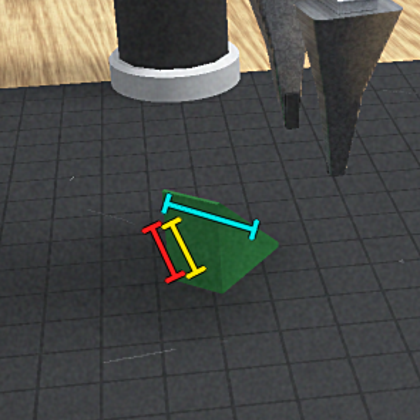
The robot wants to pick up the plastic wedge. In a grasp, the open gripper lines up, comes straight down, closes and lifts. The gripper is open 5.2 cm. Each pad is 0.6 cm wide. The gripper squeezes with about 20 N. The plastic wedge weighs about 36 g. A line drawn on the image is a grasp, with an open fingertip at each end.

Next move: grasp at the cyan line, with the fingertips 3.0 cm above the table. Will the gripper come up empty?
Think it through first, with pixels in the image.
Open fingertips: (166, 203) and (254, 229)
Way in: clear.
The fingers overlap it by 0.8 cm from their tips.
Width at the pads: 3.0 cm
Once gripped, the pads press on it head-on.
Weight: about 36 g
Center of mass: (214, 240), 0.3 cm horizontally from the middle of where it's gripped
The pads can hold that.
Answer: No
